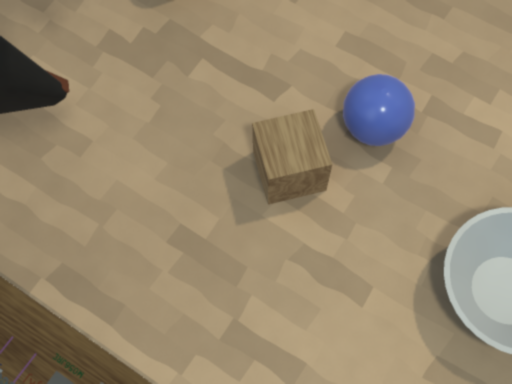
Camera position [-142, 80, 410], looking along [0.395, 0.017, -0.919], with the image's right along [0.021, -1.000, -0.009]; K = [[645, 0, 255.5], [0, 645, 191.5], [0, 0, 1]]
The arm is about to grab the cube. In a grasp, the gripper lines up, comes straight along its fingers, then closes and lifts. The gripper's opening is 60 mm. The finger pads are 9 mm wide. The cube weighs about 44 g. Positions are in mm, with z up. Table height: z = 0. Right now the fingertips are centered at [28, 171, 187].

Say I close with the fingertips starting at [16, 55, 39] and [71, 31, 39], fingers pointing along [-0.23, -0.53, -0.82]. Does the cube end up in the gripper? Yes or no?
No
